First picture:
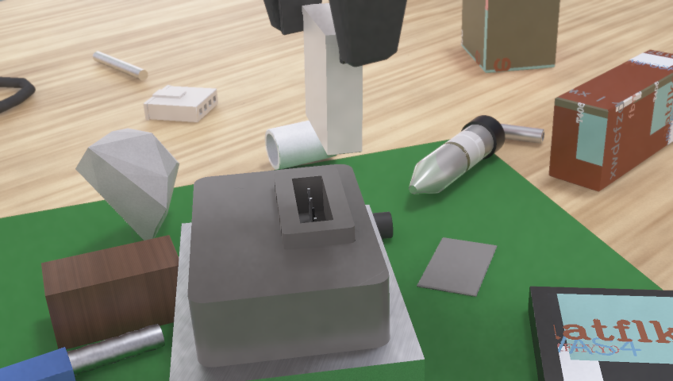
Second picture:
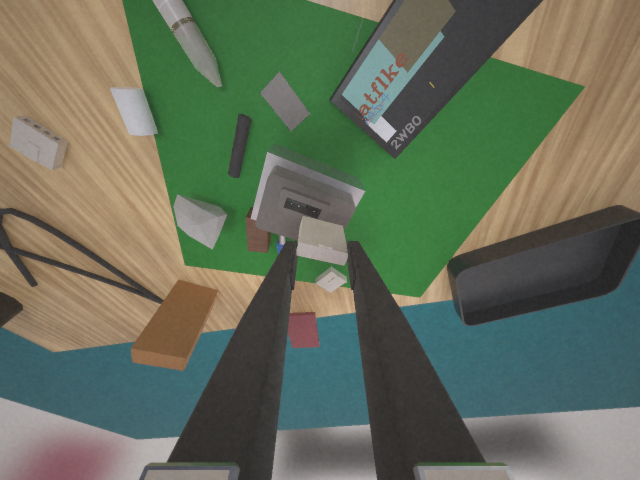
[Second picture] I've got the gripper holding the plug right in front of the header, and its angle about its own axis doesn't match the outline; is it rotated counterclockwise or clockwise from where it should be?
It's rotated 5.5° counterclockwise from where it should be.
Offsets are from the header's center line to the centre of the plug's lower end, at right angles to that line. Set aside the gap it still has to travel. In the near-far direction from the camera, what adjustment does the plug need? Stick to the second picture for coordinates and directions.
Move it farther from the camera.
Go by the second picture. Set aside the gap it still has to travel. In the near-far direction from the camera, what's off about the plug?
It's too near the camera.
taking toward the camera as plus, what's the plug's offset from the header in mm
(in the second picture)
+1.3 mm
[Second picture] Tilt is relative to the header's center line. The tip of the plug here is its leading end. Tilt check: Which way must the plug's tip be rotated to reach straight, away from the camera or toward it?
The tip must be rotated 2.1° toward the camera.
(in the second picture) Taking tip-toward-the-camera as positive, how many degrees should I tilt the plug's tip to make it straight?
2.1 degrees
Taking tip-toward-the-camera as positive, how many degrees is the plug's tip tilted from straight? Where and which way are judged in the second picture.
-2.1 degrees
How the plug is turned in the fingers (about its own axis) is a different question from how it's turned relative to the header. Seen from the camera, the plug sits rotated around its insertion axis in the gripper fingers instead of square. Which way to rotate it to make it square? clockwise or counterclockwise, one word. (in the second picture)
counterclockwise
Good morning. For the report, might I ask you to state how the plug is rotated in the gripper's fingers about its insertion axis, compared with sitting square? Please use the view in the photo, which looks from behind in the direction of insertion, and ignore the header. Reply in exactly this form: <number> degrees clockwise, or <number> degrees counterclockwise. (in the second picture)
16.7 degrees clockwise
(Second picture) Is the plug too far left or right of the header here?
right
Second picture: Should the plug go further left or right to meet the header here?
left
